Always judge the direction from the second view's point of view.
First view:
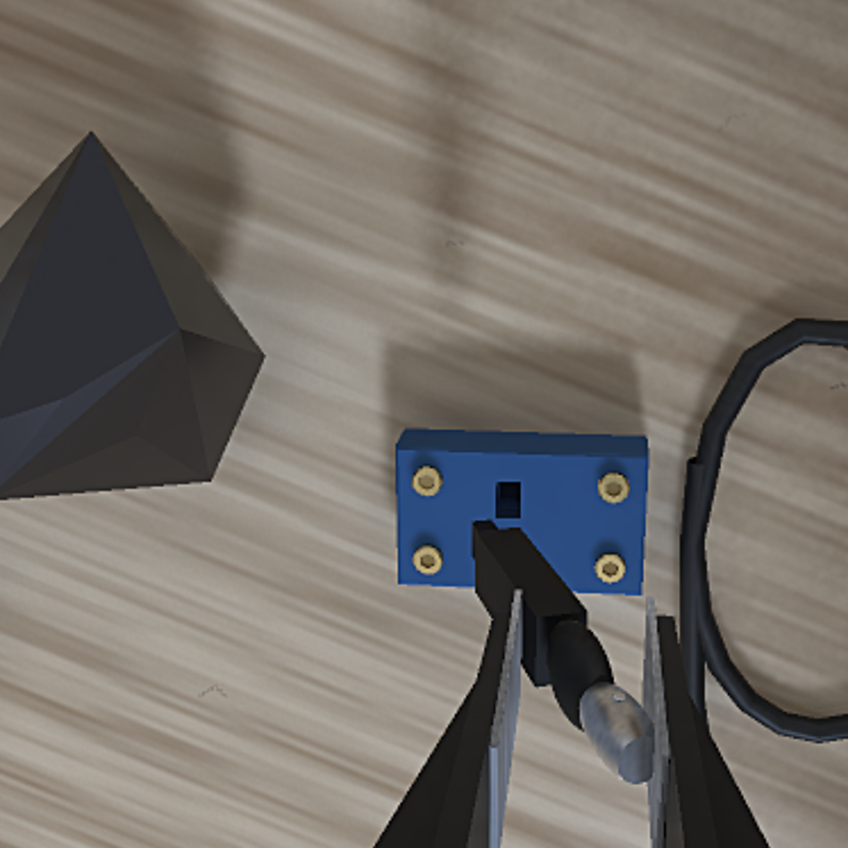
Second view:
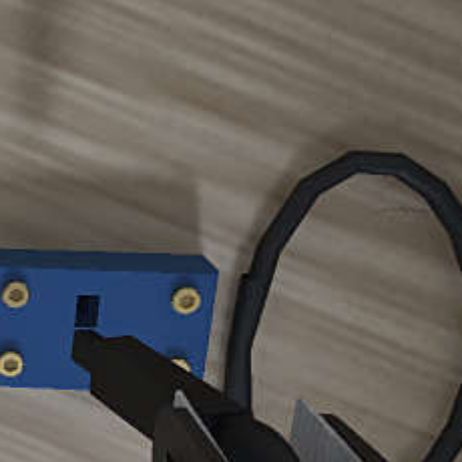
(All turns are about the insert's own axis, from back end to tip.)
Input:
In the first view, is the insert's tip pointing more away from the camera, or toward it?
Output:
away
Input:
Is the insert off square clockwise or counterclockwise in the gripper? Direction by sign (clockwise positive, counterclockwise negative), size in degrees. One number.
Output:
0
